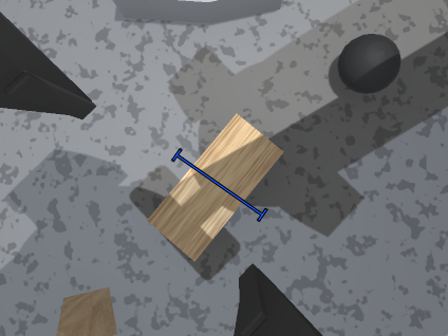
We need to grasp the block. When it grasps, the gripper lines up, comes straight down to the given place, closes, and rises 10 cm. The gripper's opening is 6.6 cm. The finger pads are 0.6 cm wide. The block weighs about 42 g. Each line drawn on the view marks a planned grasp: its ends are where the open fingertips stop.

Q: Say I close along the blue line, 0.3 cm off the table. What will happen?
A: It's held firmly, and lifts cleanly.
